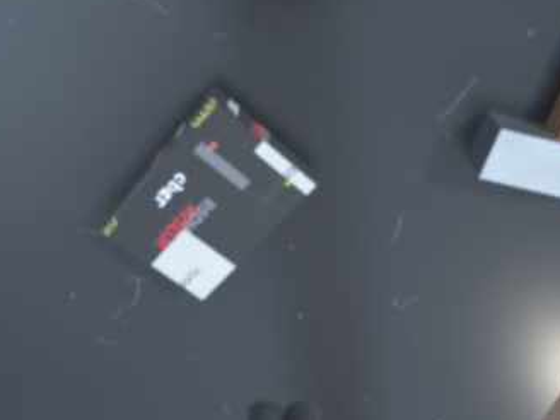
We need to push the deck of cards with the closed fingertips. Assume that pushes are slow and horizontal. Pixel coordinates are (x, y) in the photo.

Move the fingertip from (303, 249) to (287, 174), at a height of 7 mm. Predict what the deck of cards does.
It slides, and turns counterclockwise by about 20° (seen from above).
